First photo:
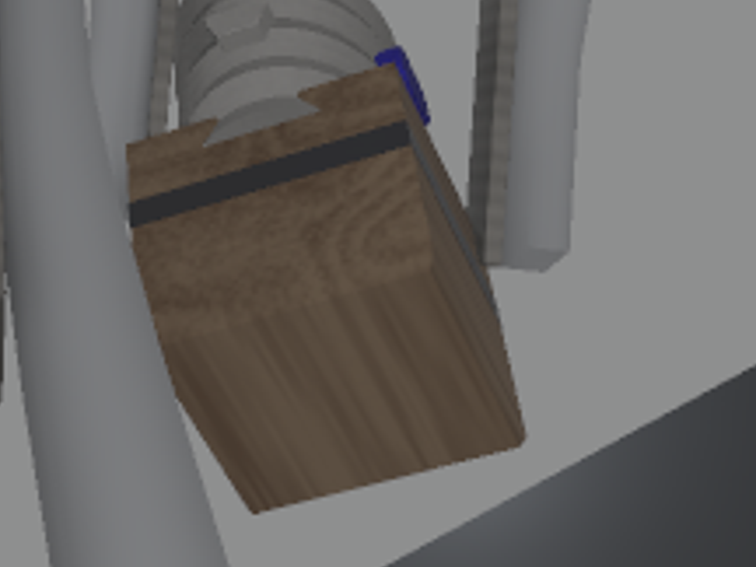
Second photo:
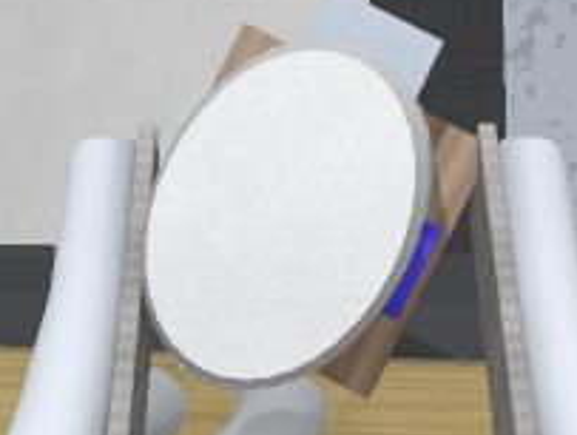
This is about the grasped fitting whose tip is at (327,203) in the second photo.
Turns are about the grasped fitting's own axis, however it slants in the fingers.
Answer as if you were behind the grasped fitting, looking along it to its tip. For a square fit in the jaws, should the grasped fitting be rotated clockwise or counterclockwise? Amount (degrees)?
counterclockwise, 27 degrees
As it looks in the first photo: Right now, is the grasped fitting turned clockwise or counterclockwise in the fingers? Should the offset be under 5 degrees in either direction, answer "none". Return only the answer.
counterclockwise
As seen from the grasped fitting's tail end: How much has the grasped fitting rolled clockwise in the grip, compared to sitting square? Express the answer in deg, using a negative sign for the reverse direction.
+27
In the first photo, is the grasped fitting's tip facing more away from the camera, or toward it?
toward
